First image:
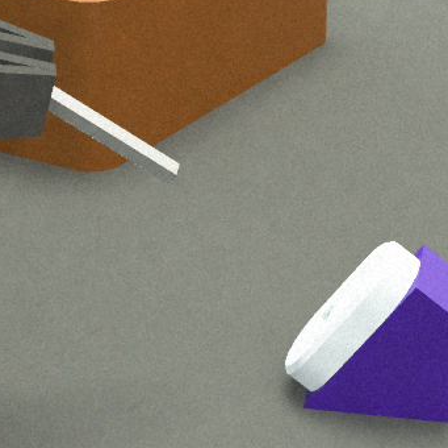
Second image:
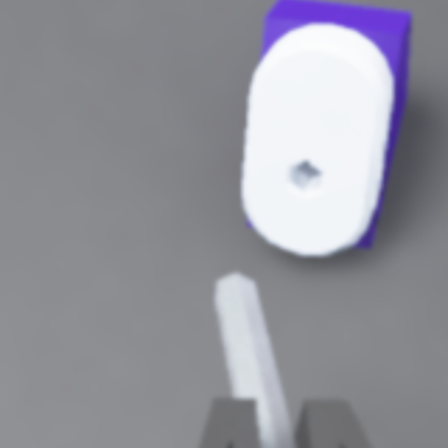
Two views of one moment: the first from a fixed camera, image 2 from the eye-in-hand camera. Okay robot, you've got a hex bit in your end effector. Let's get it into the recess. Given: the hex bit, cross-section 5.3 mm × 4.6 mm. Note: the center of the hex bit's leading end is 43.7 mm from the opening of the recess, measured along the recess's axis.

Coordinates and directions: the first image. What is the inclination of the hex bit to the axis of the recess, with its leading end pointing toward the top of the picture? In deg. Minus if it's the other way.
5.5
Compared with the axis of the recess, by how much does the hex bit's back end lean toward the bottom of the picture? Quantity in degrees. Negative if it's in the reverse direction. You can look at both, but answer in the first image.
5.5
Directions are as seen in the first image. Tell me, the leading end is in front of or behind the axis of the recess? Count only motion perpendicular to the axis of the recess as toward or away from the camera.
in front
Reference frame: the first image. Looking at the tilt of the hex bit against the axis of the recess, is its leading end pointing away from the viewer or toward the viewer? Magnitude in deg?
20.3° away
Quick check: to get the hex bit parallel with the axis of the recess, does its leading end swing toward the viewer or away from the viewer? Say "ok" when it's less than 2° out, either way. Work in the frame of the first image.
toward
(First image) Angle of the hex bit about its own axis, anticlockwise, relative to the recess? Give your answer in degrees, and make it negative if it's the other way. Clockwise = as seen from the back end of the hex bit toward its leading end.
0.0
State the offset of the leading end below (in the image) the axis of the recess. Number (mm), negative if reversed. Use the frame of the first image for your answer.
-4
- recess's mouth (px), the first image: (324, 317)
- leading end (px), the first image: (172, 173)
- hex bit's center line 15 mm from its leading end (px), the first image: (114, 137)
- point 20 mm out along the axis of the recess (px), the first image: (249, 259)
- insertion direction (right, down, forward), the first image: [0.78, 0.60, 0.17]
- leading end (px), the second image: (234, 290)
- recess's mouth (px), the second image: (305, 178)
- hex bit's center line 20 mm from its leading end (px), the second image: (253, 377)
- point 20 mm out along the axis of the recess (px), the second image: (276, 237)
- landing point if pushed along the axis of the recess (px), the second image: (306, 150)
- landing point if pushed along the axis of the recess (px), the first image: (338, 301)
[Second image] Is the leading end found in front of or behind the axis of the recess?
in front
